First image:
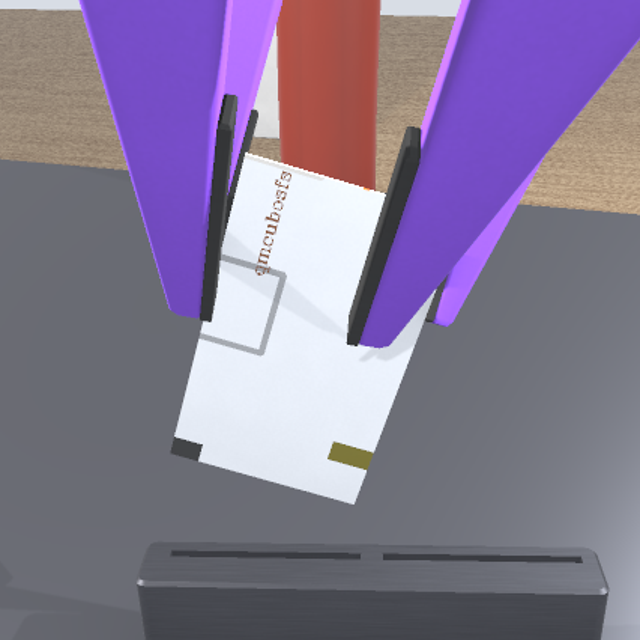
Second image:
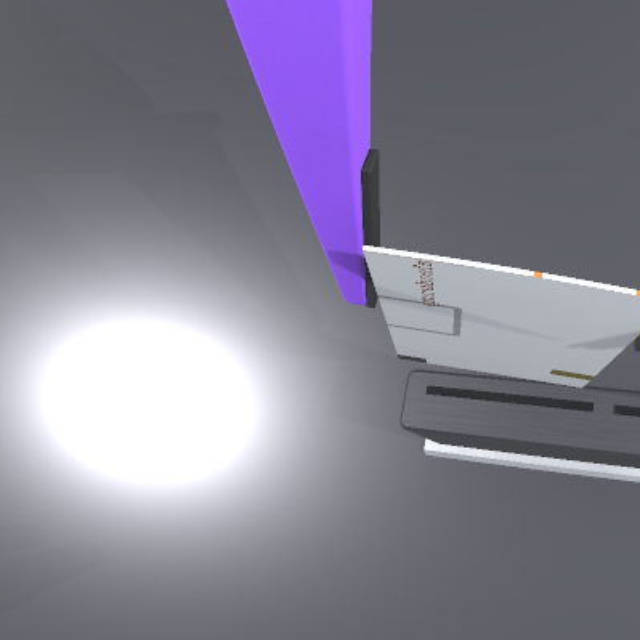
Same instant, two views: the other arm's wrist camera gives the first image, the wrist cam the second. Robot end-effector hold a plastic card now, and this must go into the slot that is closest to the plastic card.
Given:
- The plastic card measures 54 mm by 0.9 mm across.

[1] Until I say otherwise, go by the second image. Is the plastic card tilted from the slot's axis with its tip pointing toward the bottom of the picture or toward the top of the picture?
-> Up
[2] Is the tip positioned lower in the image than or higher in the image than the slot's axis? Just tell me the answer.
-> Higher
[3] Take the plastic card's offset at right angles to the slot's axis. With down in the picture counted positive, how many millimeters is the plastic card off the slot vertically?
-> -3 mm
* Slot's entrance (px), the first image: (264, 554)
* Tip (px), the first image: (262, 478)
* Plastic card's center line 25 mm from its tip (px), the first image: (286, 403)
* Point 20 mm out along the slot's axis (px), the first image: (261, 497)
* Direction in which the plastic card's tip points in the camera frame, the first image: [-0.26, 0.83, 0.49]
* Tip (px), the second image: (491, 371)
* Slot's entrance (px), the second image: (507, 398)
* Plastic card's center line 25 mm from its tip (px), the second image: (496, 352)
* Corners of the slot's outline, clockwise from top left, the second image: (427, 385), (594, 402), (592, 411), (425, 394)
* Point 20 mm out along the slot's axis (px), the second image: (492, 384)
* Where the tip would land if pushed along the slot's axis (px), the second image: (509, 389)
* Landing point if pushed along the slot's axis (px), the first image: (266, 548)
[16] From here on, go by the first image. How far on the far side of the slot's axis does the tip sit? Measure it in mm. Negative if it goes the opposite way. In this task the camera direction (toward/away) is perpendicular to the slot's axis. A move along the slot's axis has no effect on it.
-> 3
